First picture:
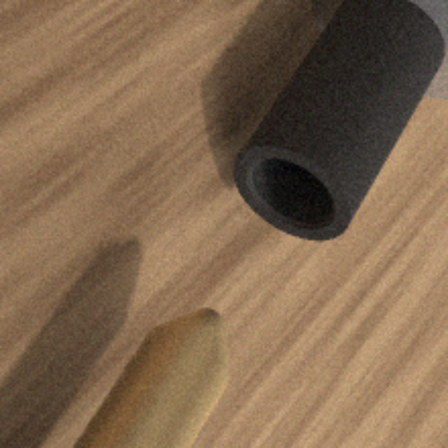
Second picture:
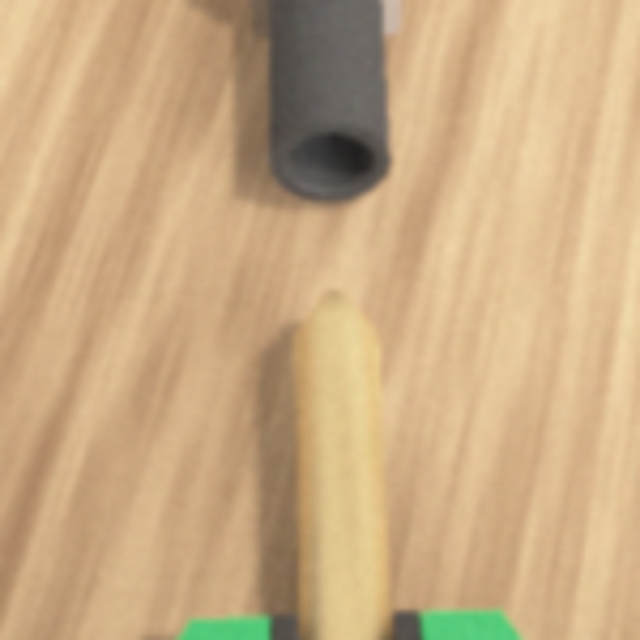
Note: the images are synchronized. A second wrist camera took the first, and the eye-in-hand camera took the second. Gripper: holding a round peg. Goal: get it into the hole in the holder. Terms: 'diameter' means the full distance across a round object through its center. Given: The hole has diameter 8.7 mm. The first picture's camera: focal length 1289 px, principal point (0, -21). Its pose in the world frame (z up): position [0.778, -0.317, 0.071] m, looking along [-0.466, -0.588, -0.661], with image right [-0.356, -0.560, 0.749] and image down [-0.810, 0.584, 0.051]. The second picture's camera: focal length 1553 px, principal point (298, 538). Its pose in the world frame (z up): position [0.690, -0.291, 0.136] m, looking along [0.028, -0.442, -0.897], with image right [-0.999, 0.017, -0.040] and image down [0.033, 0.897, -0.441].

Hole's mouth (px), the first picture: (290, 194)
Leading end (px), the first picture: (212, 318)
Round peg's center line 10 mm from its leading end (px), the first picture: (159, 402)
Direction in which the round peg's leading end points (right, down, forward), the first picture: [0.56, -0.58, 0.59]
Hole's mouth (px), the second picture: (330, 164)
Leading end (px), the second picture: (334, 298)
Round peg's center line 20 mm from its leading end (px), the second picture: (340, 476)
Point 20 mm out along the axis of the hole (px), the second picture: (336, 325)
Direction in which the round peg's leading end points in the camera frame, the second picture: [-0.02, -0.90, 0.44]
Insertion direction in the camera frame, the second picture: [-0.02, -0.90, 0.44]
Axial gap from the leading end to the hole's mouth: 16.8 mm
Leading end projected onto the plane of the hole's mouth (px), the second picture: (330, 164)
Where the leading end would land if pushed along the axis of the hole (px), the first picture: (290, 194)
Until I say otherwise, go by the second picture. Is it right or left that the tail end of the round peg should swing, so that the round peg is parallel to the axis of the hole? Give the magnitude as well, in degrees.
0°
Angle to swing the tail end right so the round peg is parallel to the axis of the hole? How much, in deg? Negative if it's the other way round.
0
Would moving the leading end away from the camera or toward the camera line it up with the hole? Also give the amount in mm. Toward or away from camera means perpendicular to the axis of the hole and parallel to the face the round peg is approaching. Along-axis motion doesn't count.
0.0 mm
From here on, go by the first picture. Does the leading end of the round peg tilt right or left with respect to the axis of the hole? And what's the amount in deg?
0°
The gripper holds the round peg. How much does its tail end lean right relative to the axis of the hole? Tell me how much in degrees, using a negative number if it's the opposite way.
0
